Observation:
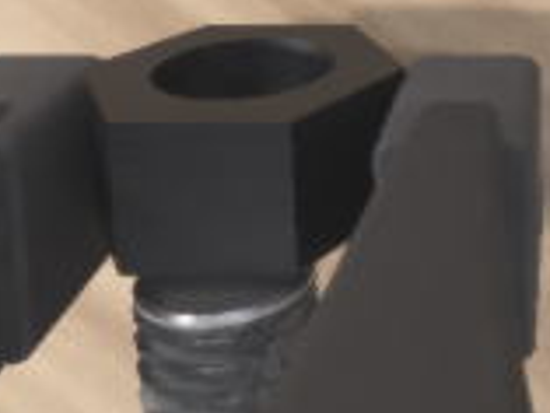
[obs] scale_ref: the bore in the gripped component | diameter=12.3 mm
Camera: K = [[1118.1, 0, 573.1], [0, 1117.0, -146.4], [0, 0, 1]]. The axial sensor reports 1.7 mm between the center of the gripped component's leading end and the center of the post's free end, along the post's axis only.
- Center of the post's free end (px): (225, 269)
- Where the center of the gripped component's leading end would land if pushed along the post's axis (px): (253, 227)
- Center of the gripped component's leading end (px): (251, 205)
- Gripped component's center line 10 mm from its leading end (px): (245, 69)
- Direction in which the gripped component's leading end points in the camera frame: [0.00, 0.99, 0.16]
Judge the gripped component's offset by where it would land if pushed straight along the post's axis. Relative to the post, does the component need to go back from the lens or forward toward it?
Forward toward the lens, 5 mm.
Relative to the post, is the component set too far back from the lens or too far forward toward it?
Too far back from the lens, 5 mm.
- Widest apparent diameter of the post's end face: 186 px
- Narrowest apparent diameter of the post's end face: 86 px
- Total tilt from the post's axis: 1 deg
